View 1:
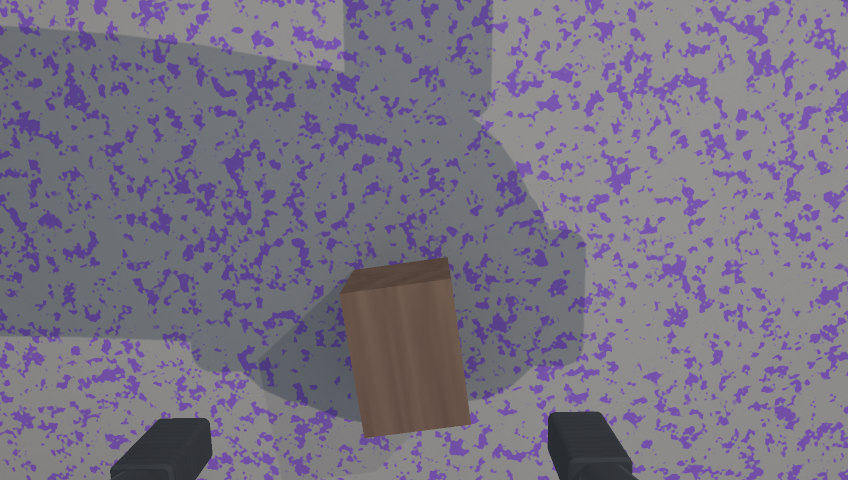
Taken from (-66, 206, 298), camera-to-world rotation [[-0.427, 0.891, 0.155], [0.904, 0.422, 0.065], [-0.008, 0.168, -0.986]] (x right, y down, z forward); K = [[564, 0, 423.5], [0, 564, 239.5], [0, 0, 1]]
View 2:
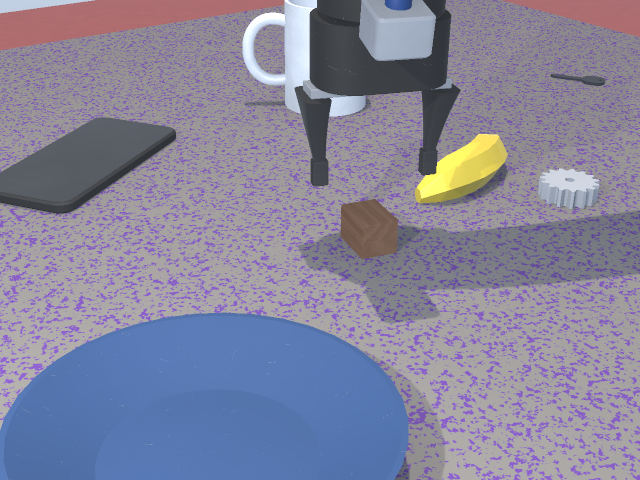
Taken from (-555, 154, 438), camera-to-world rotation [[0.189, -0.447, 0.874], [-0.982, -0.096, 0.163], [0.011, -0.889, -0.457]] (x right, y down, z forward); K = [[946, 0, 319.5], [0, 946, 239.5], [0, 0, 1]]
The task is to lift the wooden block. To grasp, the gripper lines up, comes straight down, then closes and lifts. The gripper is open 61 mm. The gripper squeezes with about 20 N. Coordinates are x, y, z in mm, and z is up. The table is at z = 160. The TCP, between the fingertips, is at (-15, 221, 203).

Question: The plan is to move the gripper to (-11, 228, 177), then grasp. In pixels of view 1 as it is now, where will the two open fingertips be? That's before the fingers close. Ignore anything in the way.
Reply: (276, 407) and (542, 403)

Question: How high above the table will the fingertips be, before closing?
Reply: 17 mm

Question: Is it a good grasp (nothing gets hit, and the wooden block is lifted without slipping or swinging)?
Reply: Yes.

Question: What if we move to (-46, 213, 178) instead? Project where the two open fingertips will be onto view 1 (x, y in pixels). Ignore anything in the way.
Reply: (273, 245) and (555, 239)

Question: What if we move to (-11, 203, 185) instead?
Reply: (160, 378) and (447, 373)

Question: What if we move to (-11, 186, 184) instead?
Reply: (88, 343) and (373, 338)
